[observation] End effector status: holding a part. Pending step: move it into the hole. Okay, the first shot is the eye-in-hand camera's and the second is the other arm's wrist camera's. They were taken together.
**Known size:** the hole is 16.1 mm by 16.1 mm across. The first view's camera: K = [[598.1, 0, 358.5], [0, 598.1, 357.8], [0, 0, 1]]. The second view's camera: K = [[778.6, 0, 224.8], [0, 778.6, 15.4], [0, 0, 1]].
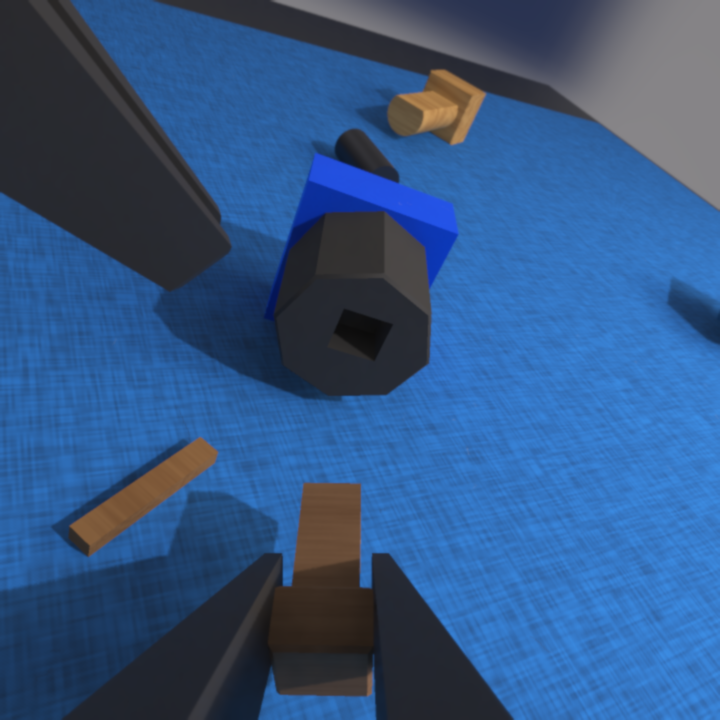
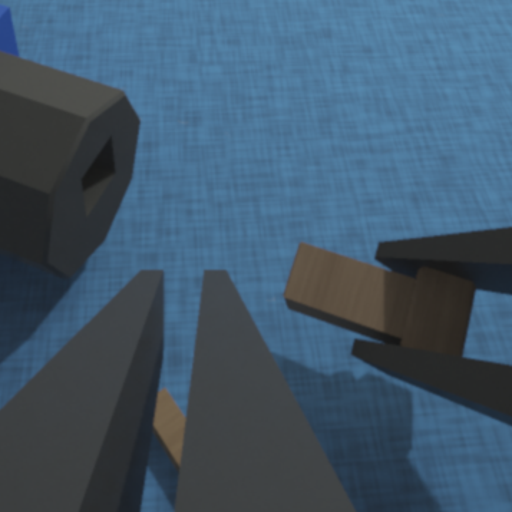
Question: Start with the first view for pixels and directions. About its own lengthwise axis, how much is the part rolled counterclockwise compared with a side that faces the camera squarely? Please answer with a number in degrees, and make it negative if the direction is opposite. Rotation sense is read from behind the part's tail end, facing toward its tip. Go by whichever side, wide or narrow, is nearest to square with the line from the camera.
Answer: 4

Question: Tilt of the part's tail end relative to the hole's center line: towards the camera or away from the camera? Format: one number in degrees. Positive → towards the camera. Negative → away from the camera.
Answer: 2

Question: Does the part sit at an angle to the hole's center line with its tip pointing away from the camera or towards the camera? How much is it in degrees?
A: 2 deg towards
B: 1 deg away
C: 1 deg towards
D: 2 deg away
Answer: D

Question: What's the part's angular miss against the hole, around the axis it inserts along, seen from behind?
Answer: 20 degrees counterclockwise

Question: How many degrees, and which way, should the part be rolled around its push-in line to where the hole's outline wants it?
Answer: 20° clockwise.

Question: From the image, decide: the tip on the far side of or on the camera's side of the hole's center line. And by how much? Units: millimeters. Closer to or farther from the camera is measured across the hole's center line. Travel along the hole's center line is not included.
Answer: 10.1 mm to the far side
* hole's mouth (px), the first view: (359,335)
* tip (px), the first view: (333,500)
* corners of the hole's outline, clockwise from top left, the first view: (343,308), (393,324), (374,361), (327,347)
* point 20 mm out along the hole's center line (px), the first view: (357,378)
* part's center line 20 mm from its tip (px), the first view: (328,571)
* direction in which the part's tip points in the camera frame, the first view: [0.02, -0.61, 0.79]
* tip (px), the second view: (292,275)
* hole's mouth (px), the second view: (99,176)
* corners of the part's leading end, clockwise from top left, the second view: (299,243), (301,257), (286,306), (282,294)
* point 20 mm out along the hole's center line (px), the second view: (167,200)
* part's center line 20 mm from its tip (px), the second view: (370,301)
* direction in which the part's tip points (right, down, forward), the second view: [-0.93, -0.23, 0.29]
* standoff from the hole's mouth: 55.5 mm
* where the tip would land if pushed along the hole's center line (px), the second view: (100,204)
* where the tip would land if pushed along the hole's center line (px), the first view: (344,359)

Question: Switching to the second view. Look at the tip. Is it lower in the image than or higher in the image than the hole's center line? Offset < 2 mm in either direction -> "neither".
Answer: lower

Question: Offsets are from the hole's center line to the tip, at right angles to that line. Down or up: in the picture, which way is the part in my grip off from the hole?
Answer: down
